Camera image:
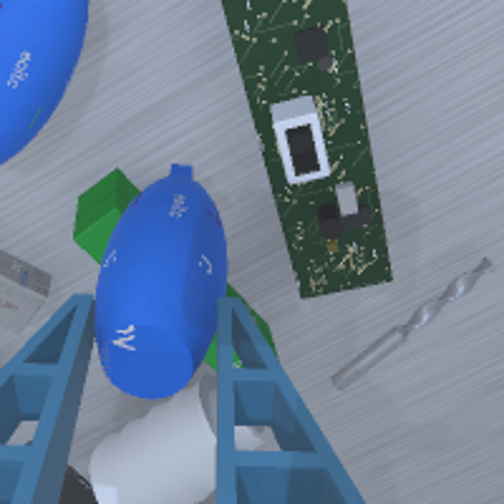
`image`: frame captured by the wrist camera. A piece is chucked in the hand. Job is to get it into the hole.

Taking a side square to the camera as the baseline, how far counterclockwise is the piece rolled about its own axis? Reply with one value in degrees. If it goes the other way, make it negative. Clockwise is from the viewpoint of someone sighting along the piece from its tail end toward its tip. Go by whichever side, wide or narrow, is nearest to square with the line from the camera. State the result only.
10

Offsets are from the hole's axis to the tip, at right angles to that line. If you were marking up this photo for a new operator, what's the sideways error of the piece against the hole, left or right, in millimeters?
Left, 32.5 mm

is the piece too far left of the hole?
yes

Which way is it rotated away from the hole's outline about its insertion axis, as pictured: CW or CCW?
CW

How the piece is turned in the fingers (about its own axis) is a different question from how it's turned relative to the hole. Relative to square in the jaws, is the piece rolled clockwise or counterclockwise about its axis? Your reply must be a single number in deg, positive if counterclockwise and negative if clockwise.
0

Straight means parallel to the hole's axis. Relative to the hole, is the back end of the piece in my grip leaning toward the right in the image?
No

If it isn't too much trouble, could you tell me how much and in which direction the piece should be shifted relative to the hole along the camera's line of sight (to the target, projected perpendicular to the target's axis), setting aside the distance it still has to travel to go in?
6.8 mm toward the camera

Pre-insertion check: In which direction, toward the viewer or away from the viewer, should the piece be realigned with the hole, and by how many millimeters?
Toward the viewer, 6.8 mm
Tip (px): (183, 184)
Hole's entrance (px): (302, 150)
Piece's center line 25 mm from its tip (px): (171, 239)
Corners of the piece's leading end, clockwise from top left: (172, 164), (193, 165), (192, 204), (173, 204)
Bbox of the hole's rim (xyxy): [286, 125, 318, 174]
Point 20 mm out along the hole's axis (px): (312, 188)
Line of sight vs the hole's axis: 28°
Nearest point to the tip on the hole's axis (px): (303, 155)
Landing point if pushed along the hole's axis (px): (183, 180)
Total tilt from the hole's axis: 3°
